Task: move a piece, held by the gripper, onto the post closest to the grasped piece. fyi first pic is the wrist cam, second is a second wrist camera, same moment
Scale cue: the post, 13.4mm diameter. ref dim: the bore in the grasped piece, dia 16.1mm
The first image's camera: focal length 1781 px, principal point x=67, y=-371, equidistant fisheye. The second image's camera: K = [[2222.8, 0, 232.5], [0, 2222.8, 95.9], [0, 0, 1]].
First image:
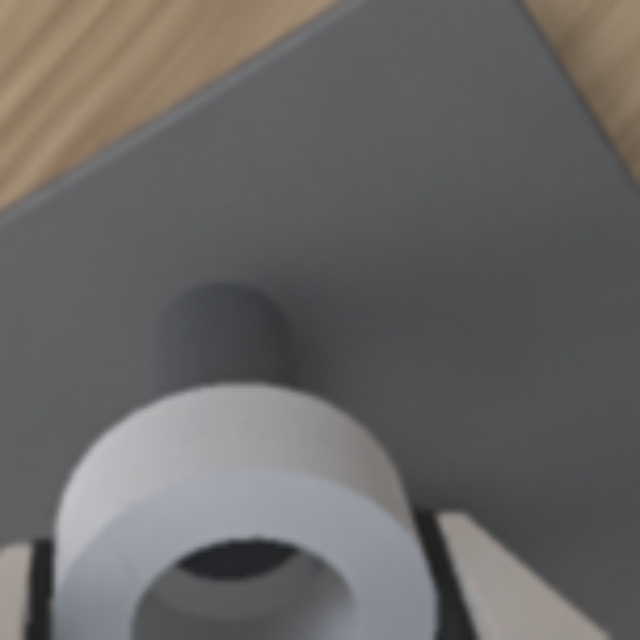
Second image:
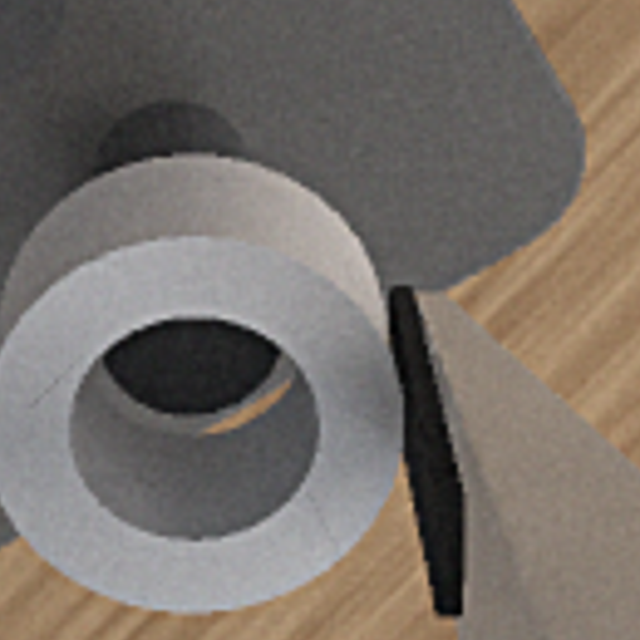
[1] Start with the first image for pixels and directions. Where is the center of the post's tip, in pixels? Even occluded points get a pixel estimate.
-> x=230, y=512
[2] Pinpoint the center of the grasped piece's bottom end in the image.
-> x=232, y=535
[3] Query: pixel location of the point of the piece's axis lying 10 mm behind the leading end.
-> x=241, y=601
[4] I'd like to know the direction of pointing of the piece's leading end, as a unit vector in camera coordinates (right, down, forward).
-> [0.02, -0.02, 1.00]
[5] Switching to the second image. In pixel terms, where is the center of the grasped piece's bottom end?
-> x=191, y=333
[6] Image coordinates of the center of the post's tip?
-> x=191, y=331
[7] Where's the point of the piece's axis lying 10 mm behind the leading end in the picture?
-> x=193, y=399
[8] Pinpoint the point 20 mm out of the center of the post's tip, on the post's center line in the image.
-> x=207, y=464
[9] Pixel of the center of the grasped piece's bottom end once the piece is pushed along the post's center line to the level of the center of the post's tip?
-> x=190, y=320
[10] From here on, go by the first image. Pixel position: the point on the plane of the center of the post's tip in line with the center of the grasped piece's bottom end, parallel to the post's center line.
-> x=231, y=521
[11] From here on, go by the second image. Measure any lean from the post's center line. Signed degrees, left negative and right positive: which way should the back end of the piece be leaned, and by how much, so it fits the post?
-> +2.4°
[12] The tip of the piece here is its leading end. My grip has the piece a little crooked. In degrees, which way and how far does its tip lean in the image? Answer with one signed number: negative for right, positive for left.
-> -2.4°
